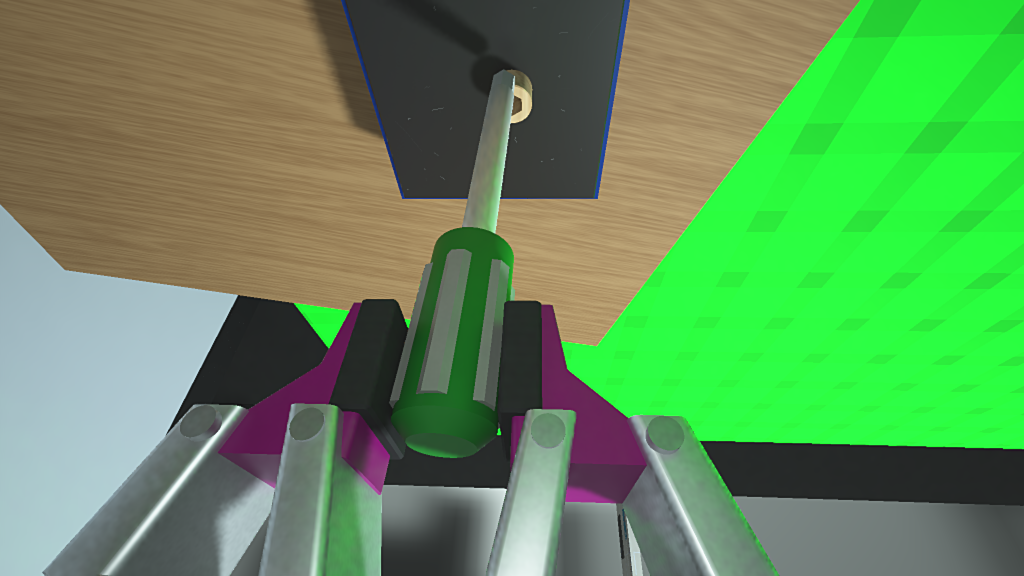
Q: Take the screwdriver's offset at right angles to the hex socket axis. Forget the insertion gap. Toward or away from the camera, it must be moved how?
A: Away from the camera

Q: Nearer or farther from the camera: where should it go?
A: farther

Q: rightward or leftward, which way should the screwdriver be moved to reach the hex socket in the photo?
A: rightward

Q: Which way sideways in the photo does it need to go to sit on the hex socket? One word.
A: right

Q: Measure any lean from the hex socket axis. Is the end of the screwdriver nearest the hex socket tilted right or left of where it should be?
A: right

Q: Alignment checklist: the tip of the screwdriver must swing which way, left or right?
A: left

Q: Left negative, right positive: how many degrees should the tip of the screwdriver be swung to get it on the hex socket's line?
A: -2°
